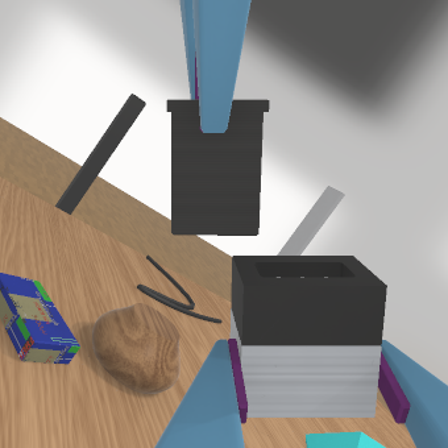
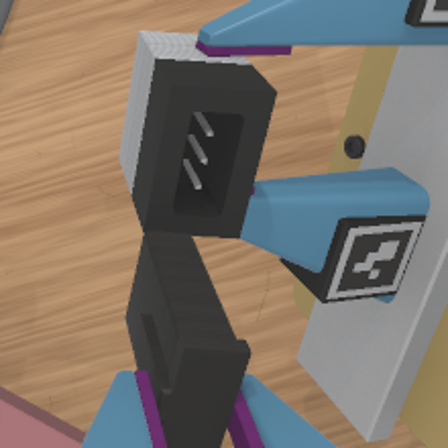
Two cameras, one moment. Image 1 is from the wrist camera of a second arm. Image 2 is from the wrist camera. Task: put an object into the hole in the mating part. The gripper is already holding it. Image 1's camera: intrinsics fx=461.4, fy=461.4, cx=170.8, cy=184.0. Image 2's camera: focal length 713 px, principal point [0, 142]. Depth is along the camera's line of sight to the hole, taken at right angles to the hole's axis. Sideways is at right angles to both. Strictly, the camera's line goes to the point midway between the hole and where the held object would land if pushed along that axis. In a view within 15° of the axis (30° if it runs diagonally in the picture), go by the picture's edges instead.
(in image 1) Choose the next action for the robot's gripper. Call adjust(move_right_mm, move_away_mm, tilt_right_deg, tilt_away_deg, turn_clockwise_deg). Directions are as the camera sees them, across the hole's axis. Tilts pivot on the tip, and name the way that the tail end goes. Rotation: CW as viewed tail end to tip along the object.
adjust(15.9, -2.5, 0, 0, -2)

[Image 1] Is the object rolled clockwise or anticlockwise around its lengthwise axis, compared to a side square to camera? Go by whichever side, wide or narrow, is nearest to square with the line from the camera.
Anticlockwise

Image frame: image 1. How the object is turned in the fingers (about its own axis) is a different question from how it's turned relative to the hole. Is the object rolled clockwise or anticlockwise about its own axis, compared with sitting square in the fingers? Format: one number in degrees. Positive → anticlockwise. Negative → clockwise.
-3.9
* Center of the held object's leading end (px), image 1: [214, 230]
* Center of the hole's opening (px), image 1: [303, 269]
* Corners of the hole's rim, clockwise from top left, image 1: [253, 262], [341, 262], [357, 277], [261, 277]
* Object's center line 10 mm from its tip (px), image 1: [215, 177]
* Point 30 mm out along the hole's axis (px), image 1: [313, 94]
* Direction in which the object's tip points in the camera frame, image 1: [0.00, 0.98, 0.19]
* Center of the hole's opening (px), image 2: [207, 166]
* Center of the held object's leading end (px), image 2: [157, 277]
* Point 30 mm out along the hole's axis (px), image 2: [285, 308]
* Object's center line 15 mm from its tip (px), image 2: [182, 353]
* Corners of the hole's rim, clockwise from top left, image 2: [192, 111], [245, 114], [221, 217], [170, 214]
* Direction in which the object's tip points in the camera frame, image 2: [0.00, -0.44, 0.90]
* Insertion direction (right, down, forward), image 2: [0.00, -0.44, 0.90]
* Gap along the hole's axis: 5.4 mm
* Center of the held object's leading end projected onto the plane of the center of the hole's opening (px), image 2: [150, 255]
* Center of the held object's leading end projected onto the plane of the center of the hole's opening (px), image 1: [213, 258]

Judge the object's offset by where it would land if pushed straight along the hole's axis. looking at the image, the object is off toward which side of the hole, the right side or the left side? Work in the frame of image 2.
the left side
